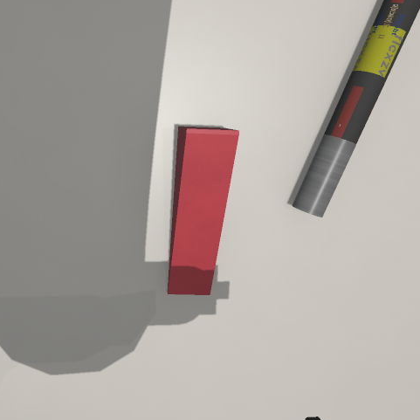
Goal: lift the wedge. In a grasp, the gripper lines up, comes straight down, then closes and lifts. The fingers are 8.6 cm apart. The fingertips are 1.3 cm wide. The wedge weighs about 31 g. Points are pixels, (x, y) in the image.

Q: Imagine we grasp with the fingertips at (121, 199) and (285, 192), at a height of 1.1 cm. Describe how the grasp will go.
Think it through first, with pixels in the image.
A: Way in: clear.
The fingers overlap it by 0.9 cm from their tips.
Width at the pads: 2.4 cm
Once gripped, the pads press on it head-on.
Weight: about 31 g
Center of mass: (199, 195), 0.0 cm horizontally from the middle of where it's gripped
The pads can hold that.
Answer: It's held firmly, and lifts cleanly.
